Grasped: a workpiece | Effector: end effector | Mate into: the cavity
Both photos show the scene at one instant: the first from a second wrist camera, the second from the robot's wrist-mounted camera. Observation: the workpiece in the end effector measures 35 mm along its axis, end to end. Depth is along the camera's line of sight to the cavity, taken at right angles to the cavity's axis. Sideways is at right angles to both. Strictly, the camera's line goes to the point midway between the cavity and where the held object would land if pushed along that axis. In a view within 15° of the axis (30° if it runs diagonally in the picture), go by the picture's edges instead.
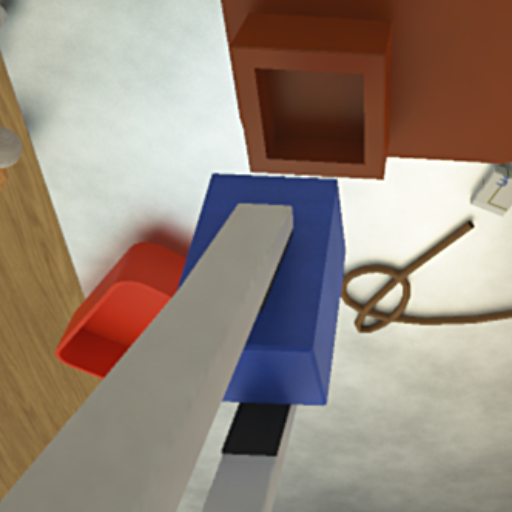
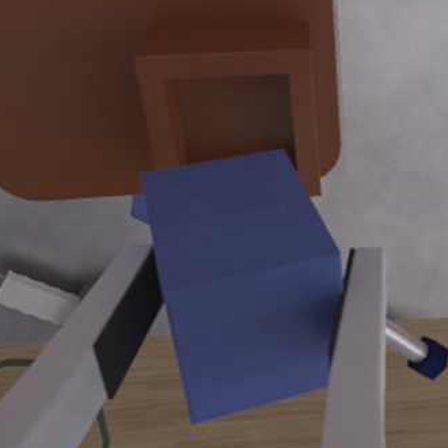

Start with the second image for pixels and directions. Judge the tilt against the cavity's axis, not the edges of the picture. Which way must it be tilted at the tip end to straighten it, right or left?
right
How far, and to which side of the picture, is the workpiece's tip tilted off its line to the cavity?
13° to the left
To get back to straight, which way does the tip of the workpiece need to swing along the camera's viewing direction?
Toward the camera
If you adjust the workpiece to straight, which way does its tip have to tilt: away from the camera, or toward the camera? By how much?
Toward the camera, 3 degrees
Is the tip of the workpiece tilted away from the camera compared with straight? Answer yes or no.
yes
